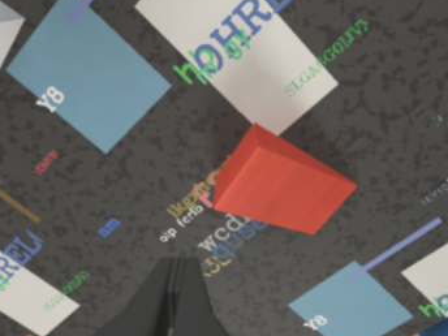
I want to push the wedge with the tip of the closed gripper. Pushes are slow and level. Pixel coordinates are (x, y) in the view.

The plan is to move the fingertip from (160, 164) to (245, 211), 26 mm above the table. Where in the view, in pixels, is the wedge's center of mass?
(273, 181)

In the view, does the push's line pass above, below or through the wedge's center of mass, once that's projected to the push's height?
Below it

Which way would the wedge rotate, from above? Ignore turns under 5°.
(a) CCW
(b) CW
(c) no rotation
a
